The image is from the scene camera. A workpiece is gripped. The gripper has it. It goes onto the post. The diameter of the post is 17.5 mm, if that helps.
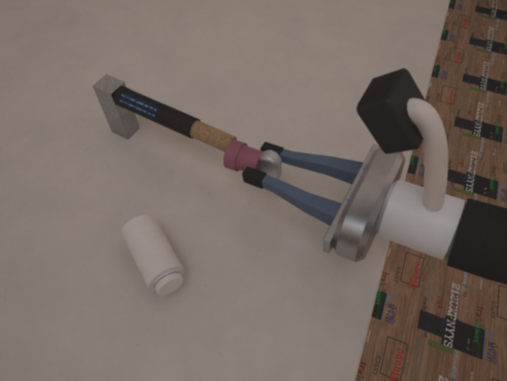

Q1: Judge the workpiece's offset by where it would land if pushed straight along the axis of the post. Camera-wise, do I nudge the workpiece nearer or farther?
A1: farther

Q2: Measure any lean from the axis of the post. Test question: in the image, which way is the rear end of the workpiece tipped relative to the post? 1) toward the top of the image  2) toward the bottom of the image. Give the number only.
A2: 1

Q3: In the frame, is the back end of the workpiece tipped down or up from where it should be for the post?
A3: up

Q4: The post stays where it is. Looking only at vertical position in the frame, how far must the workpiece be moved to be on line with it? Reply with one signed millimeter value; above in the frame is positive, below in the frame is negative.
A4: +7.9 mm

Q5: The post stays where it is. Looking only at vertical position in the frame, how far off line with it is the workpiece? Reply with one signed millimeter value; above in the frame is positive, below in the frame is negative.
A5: -7.9 mm

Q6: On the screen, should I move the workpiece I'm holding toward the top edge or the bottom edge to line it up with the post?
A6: top
